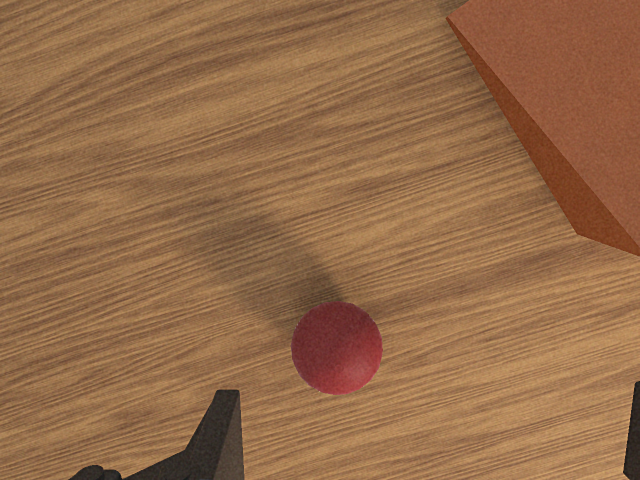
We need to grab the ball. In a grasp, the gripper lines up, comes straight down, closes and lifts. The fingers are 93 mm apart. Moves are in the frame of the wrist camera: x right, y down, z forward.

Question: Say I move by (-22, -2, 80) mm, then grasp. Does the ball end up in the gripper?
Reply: Yes

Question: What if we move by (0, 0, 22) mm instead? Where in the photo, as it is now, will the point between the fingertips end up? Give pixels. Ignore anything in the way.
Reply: (416, 400)

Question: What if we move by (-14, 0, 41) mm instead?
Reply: (362, 381)

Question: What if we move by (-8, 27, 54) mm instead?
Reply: (375, 447)

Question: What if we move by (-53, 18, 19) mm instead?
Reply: (230, 466)

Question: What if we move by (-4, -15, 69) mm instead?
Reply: (381, 319)

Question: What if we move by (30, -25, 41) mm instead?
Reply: (498, 304)
